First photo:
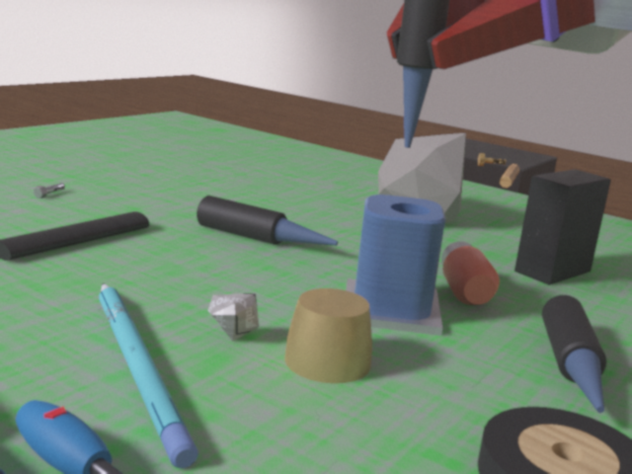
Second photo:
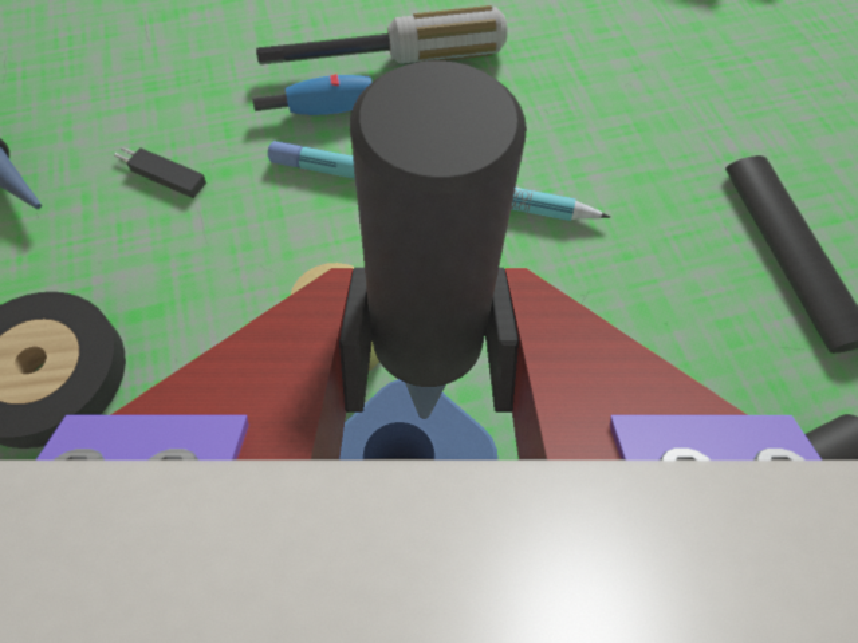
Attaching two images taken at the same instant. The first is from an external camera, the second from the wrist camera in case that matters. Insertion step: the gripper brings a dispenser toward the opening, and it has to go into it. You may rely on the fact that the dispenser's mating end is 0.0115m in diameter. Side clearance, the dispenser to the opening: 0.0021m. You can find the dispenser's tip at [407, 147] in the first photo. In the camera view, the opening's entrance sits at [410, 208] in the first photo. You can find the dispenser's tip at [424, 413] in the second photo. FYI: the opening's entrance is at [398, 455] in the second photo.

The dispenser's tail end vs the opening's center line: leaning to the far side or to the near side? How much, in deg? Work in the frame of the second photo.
near side, 1°
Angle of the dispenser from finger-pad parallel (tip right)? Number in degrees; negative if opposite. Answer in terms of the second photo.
-1
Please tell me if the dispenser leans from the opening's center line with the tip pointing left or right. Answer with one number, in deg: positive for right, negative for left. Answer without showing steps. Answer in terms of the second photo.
-1
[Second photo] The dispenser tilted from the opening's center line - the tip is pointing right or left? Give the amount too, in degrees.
left, 1°
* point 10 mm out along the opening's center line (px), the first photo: [413, 184]
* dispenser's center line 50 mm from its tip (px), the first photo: [425, 13]
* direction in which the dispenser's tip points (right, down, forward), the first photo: [-0.09, 0.95, 0.30]
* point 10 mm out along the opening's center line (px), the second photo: [397, 440]
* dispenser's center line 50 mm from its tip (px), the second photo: [431, 268]
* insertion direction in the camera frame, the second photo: [-0.01, 0.49, 0.87]
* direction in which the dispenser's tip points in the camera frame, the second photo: [-0.02, 0.48, 0.88]
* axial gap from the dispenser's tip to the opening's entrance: 23.4 mm
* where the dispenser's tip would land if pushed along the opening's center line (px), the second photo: [423, 453]
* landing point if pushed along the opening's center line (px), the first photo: [399, 205]
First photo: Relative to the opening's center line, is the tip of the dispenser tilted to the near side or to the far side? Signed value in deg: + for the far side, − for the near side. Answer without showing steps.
-1
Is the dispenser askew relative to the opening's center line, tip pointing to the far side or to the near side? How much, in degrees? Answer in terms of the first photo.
near side, 1°
